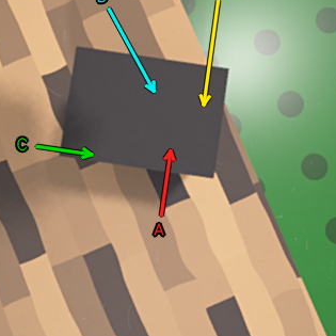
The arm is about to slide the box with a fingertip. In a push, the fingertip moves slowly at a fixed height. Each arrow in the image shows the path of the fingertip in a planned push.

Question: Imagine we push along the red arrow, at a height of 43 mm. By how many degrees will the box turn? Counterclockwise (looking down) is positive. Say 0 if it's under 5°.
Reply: 10

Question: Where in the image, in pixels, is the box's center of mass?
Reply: [144, 118]

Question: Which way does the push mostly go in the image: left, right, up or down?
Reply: up

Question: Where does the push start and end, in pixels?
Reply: From [161, 215] to [170, 150]
